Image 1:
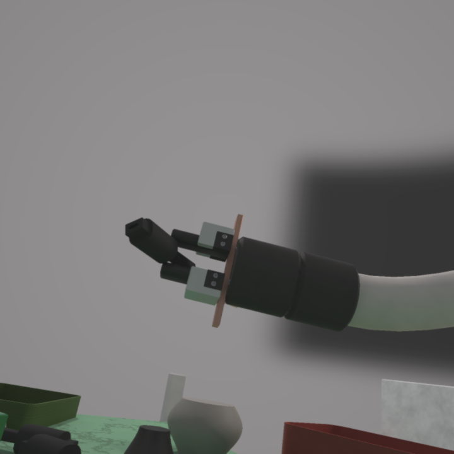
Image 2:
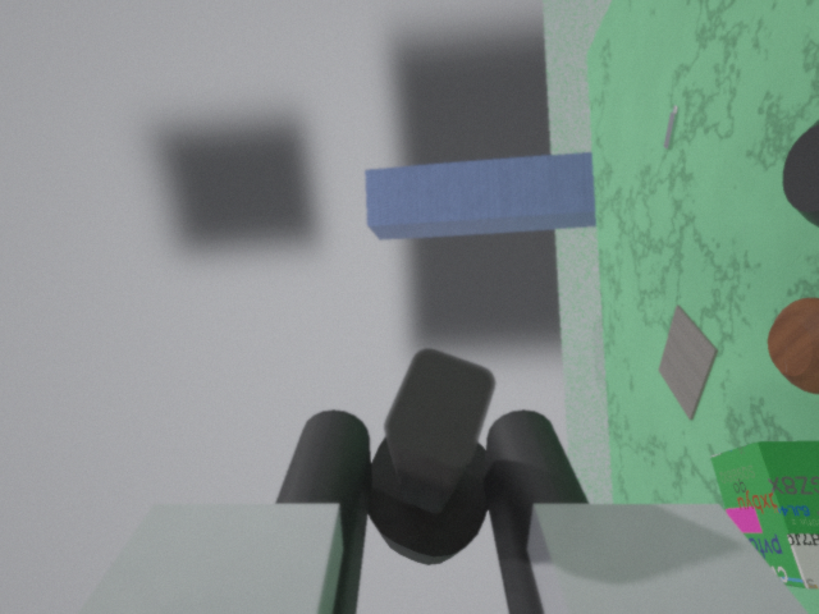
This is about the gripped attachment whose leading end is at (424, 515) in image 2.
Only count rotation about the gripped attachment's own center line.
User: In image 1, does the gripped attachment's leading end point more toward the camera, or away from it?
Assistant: toward
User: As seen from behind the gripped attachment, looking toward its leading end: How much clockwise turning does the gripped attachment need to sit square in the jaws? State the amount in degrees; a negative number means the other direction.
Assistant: -22
